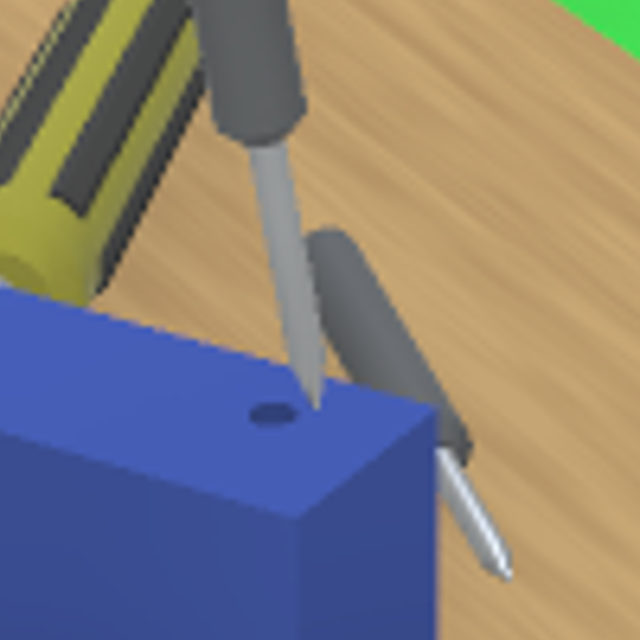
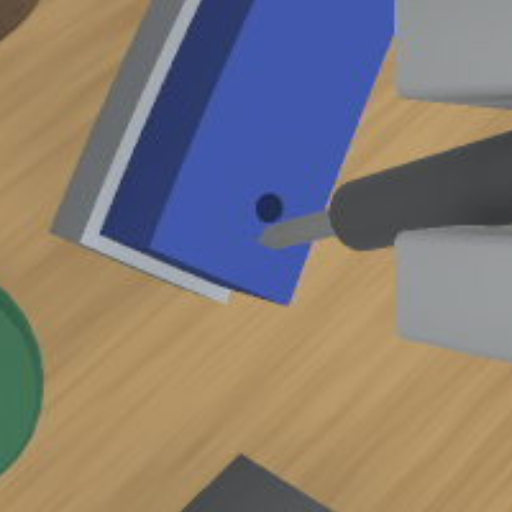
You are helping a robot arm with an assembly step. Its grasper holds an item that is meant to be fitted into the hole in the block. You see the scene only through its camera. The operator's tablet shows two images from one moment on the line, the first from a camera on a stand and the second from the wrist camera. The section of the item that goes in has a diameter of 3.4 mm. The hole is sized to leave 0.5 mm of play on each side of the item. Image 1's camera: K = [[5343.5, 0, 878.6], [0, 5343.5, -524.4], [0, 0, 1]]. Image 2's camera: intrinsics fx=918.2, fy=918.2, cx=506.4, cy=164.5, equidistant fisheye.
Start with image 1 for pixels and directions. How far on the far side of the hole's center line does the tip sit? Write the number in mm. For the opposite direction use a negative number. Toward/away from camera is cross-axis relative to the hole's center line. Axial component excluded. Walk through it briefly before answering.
Image 1: tip at [316, 408], hole at [272, 414]
Image 2: tip at [259, 240], hole at [269, 208]
Let g be the gap along the axis, d the offset away from image 1's camera, and s the offset to the right in image 1
s ≈ 3.9 mm
In image 1 it looks 0.5 mm out along the axis: 0.88 g + 0.47 d = 0.5
In image 2 it looks -1.0 mm out along the axis: 0.43 g + 0.87 d + 0.23 s = -1.0
Solving: g = 2.4 mm, d = -3.3 mm
Answer: -3.3
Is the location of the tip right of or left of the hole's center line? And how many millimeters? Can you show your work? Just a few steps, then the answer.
Tip at [316, 408], hole at [272, 414]
Gap along the axis ≈ 2.3 mm
Pushed straight in, it lands at [317, 431]
Its miss has a component of 44.2 px right
Scale that way ≈ 11.37 px/mm
Offset = 44.2 / 11.37 = 3.9 mm
Answer: right, 3.9 mm
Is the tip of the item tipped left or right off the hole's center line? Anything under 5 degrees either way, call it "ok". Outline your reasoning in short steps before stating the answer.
Tip at [316, 408]
30 mm back along its center line: [257, 98]
If it were straight, that would be at [316, 96]
The difference has a component of 58.9 px left
At about 11.65 px/mm, that's 58.9 / 11.65 = 5.1 mm
Its rear end leans asin(5.1 / 30) = 10° that way, so its tip points right
Answer: right
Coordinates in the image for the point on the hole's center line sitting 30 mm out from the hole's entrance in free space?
[271, 105]
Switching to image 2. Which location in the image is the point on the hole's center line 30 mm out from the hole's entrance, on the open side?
[381, 218]
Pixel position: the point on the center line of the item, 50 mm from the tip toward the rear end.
[477, 186]
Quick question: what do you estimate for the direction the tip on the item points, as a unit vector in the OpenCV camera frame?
[-0.63, 0.17, 0.75]
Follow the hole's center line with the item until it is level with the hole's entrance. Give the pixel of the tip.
[252, 239]
